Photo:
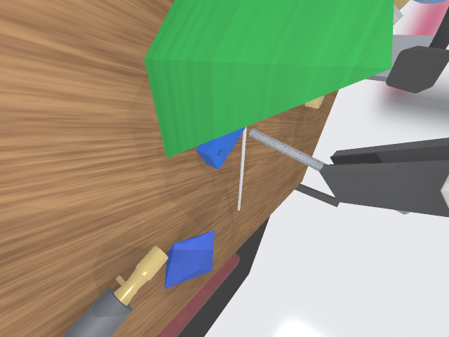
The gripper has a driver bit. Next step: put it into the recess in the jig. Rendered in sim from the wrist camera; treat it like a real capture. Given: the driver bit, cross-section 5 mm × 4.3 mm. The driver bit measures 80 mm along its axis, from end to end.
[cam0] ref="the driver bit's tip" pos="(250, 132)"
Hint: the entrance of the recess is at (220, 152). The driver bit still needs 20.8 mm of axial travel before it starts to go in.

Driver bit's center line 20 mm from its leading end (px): (281, 147)
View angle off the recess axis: 60.7°
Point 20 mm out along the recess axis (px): (245, 162)
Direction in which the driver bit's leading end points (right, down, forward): [-0.77, -0.49, 0.40]
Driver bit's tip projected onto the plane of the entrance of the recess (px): (222, 123)

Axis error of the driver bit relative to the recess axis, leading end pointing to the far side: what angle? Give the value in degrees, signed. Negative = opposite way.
-3.3

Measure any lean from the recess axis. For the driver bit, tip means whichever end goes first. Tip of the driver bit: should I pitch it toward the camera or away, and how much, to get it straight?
Away, 3.3°

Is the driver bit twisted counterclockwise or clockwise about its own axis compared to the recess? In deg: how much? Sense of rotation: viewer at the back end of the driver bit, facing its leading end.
Can't tell exactly from this view: somewhere between 36.0° clockwise and 18.0° counterclockwise. A closer look or another angle would help.

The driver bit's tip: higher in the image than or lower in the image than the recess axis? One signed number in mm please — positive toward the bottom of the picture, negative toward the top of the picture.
-19

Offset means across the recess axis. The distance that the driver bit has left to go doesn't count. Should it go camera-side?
No.

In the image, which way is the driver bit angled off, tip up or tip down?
Tip up
